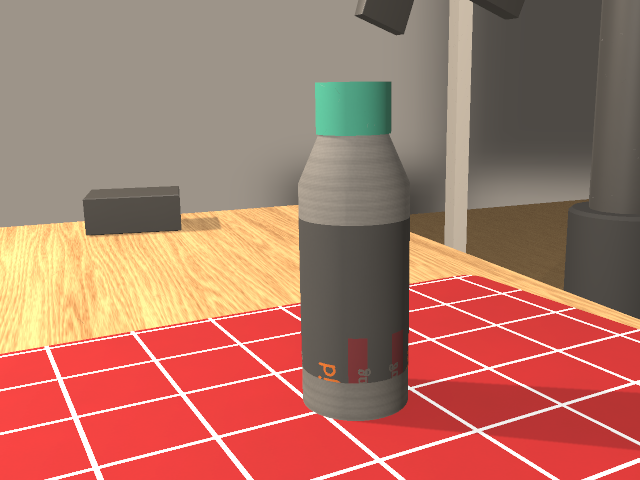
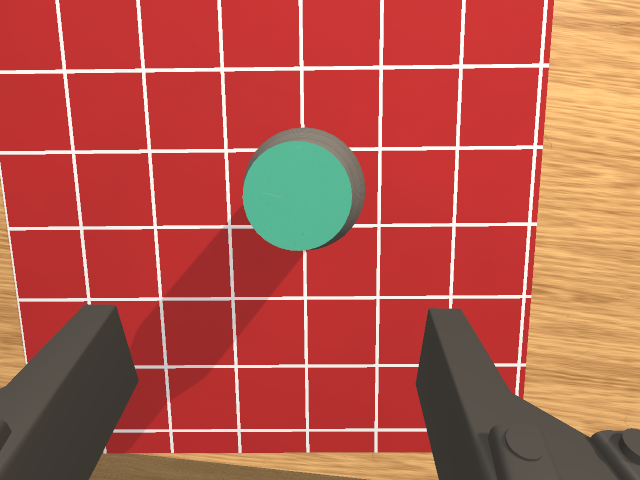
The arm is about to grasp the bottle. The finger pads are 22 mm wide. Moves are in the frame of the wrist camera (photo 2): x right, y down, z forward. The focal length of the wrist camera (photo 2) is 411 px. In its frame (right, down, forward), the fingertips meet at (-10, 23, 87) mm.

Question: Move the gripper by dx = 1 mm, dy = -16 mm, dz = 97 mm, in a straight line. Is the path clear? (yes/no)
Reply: yes

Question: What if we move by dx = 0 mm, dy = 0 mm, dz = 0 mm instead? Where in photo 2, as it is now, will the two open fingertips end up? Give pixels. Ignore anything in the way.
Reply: (129, 345) and (421, 348)

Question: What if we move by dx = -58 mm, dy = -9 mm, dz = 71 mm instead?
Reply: (64, 274) and (225, 275)
